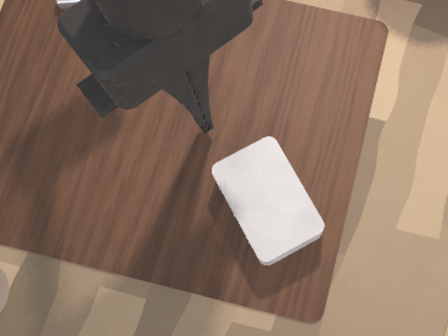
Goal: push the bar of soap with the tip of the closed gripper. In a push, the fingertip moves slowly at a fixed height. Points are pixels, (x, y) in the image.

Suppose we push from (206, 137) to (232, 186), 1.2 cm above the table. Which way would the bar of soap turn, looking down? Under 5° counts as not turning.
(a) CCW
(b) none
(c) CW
a
